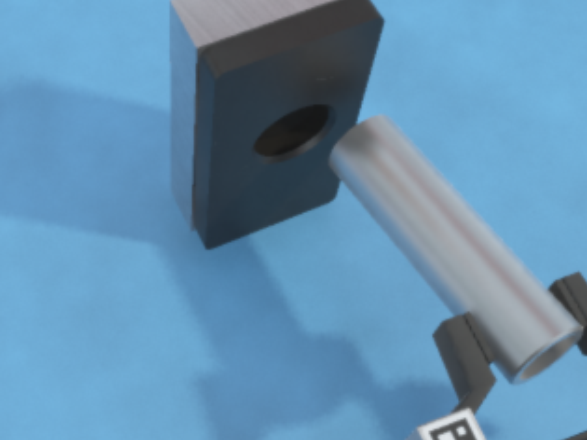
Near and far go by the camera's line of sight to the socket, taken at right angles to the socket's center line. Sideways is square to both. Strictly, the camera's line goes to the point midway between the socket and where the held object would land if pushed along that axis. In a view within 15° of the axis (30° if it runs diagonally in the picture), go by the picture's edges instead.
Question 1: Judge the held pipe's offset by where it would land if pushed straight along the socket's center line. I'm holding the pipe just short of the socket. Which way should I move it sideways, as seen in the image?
Left.

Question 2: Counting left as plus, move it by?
19 mm

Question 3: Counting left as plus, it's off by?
-19 mm

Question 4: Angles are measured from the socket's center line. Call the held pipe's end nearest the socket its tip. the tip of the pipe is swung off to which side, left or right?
left

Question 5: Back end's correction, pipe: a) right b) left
b

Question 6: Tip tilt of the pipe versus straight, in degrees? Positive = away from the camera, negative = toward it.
+3°

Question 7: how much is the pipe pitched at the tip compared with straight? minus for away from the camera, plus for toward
-3°
